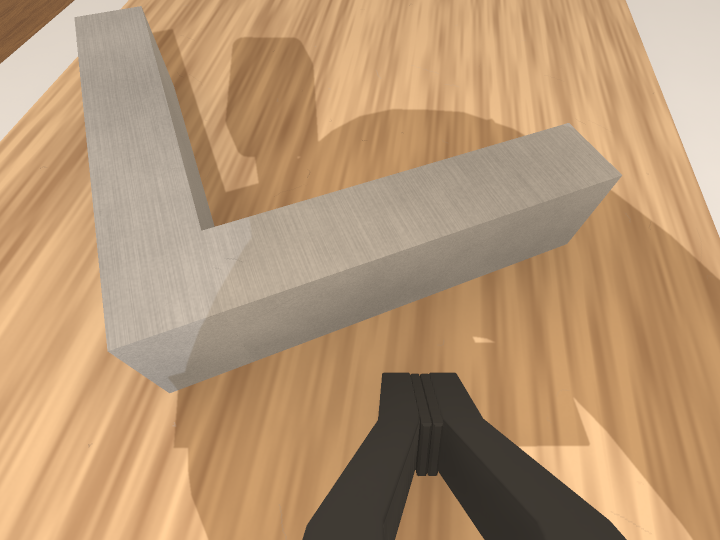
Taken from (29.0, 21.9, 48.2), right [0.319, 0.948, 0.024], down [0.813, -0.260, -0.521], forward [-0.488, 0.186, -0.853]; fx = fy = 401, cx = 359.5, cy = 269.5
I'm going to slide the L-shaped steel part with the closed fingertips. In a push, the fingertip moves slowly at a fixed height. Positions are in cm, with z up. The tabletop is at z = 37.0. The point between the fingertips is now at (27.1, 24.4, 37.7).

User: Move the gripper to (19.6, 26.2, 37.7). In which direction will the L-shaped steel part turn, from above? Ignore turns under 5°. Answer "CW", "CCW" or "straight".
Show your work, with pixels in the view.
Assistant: The push goes from (417, 397) to (383, 177).
In the view, it goes mostly up.
The center of mass is at (264, 198). Projected to the push's height, it's at (269, 217).
The push's line passes right of the center of mass.
Pushing up, right of the center of mass, turns it counterclockwise.
Answer: CCW

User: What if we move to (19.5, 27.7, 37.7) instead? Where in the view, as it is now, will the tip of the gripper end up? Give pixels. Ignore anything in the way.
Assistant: (422, 167)

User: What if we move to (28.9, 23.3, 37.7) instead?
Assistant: (404, 488)

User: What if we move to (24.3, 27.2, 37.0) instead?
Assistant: (460, 289)

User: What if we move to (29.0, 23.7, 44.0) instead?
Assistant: (519, 444)
